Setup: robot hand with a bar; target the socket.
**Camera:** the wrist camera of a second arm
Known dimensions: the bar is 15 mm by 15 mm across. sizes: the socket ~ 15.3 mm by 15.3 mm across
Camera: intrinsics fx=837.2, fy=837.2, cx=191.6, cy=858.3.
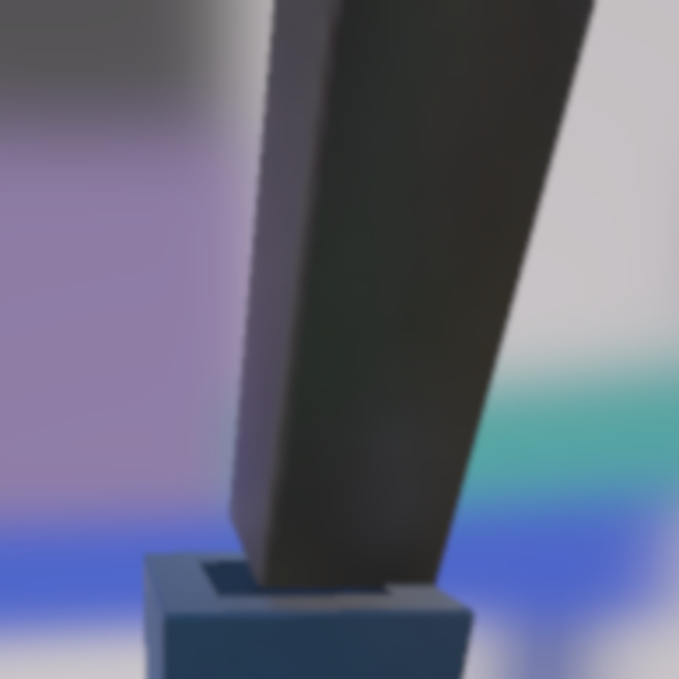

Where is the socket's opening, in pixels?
(288, 576)
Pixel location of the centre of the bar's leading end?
(327, 546)
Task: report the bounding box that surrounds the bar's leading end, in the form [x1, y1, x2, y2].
[226, 511, 441, 588]
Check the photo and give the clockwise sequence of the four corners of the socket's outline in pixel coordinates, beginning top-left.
(197, 561), (347, 559), (394, 595), (218, 597)
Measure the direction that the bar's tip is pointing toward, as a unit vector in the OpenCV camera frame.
[-0.06, 0.72, 0.69]
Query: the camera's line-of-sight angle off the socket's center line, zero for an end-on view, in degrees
78°
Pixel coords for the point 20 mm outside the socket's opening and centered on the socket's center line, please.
(306, 321)
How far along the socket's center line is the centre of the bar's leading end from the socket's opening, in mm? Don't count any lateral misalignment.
3.6 mm
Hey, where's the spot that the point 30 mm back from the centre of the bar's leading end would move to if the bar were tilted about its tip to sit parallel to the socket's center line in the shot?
(370, 78)
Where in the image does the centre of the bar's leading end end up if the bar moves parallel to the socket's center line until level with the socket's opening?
(323, 590)
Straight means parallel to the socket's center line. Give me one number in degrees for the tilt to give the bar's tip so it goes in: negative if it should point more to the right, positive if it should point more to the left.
-4°
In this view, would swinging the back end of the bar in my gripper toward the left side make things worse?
No
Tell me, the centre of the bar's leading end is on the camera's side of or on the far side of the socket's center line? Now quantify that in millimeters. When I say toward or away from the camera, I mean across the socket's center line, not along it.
Camera's side, 4.9 mm
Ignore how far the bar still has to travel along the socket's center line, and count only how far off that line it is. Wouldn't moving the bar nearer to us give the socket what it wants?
No
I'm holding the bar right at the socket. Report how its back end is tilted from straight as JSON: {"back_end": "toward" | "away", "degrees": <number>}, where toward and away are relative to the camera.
{"back_end": "toward", "degrees": 13}
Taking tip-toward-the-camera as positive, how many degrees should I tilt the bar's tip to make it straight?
13 degrees
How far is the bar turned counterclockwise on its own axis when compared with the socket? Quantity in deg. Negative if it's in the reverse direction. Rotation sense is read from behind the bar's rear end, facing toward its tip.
2
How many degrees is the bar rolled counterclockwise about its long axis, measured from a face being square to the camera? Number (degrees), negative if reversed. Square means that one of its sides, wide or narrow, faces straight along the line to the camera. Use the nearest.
19
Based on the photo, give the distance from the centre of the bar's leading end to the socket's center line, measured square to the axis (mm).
5.9 mm
